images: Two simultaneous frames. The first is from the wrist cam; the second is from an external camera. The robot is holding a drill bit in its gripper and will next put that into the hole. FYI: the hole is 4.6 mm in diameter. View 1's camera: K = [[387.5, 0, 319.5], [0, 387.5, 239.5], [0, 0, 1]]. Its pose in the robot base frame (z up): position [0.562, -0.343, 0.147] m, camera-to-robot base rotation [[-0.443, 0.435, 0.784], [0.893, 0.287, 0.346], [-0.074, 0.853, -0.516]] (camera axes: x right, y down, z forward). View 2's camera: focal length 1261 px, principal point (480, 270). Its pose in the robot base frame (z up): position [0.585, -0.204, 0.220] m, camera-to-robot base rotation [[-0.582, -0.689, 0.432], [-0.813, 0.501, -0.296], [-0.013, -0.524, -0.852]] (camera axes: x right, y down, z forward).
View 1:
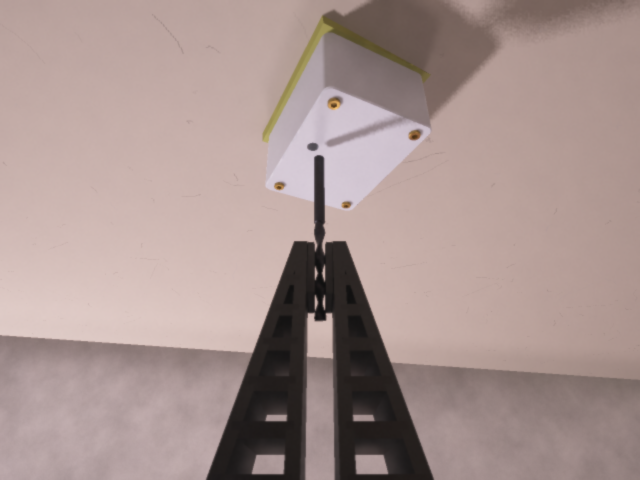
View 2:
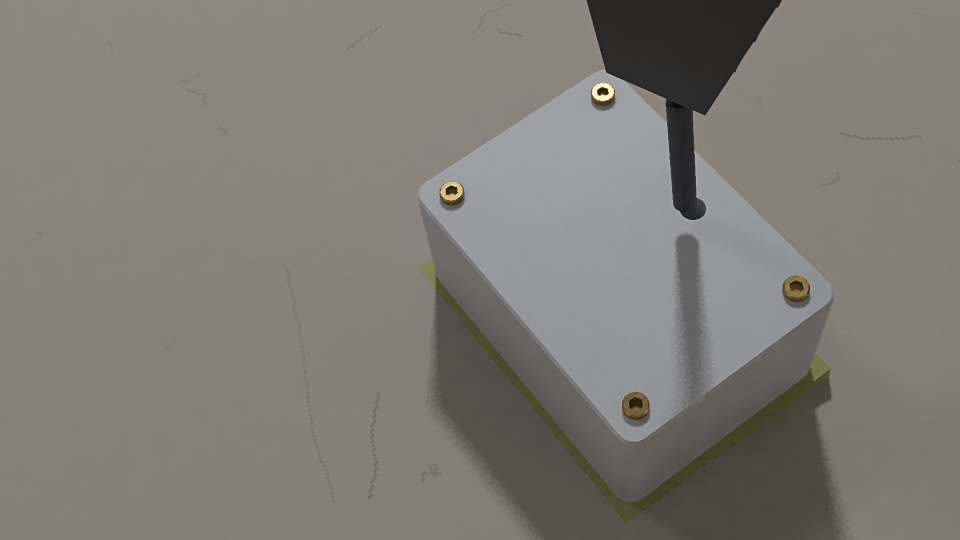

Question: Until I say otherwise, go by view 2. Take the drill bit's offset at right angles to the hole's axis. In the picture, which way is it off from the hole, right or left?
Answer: left
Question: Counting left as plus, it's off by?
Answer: 1 mm
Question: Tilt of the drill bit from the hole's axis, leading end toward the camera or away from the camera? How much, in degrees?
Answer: toward, 1.6°
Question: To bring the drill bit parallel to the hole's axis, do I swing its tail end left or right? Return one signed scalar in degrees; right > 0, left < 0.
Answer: +5.3
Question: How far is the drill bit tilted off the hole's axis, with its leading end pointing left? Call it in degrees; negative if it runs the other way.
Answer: -5.3
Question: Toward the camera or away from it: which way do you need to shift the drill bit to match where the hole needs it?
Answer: Away
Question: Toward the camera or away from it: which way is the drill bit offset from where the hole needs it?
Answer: Toward
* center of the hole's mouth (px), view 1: (312, 146)
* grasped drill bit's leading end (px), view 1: (319, 157)
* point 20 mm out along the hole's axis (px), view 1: (312, 188)
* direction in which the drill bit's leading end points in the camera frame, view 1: [-0.01, -0.92, 0.40]
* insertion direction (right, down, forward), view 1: [-0.01, -0.88, 0.48]
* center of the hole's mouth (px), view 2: (692, 208)
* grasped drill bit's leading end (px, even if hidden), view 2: (685, 203)
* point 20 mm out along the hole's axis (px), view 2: (700, 143)
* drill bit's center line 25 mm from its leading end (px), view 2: (679, 112)
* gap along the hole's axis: 5 mm
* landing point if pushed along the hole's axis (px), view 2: (683, 217)
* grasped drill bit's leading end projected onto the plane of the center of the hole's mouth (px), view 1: (319, 148)
